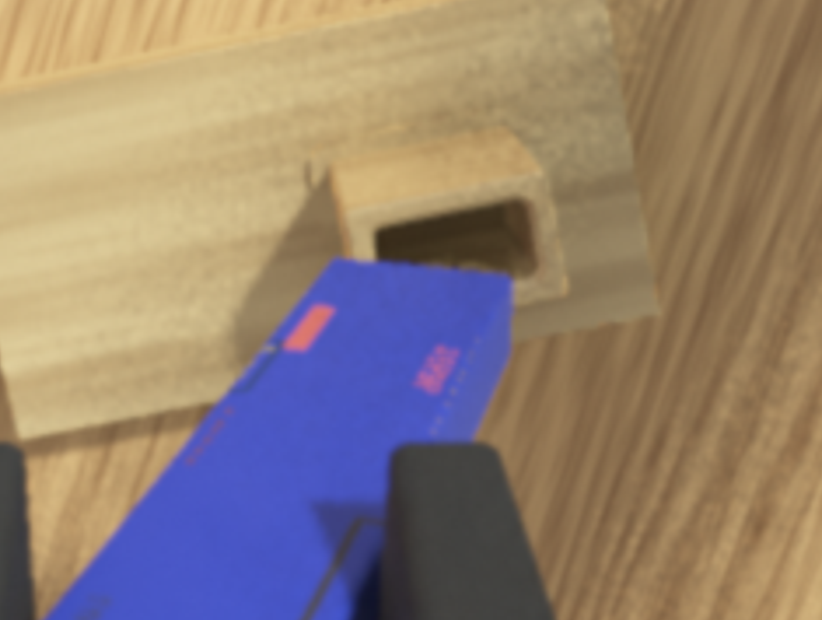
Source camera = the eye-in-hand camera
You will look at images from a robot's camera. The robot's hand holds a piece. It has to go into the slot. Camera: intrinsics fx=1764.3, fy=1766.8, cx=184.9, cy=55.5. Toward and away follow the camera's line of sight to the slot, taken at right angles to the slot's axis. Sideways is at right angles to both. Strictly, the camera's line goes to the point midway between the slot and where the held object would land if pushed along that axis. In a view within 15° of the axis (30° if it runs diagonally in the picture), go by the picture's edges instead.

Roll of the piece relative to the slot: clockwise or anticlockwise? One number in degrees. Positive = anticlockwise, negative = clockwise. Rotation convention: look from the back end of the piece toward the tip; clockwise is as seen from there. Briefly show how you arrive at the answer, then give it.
Across its tip, its midline runs from (335, 297) to (506, 316)
Matched to the slot, that would run from (337, 314) to (505, 299)
So it's rolled about 12° clockwise
Answer: -12
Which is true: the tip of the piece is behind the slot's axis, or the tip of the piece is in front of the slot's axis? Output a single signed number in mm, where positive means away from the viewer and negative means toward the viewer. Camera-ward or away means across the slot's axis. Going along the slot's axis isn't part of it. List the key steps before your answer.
Tip at (419, 306), slot at (456, 254)
Gap along the axis ≈ 36.3 mm
Pushed straight in, it lands at (375, 189)
Its miss has a component of 91.9 px toward the viewer
Scale that way ≈ 9.93 px/mm
Offset = 91.9 / 9.93 = 9.3 mm
Answer: -9.3
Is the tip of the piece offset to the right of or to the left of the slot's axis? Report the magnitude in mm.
4.6 mm left
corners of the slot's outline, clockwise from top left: (370, 230), (527, 199), (542, 278), (386, 309)
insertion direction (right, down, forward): [0.01, -0.17, 0.98]
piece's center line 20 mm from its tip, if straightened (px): (456, 402)
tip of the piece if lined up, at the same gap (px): (521, 388)
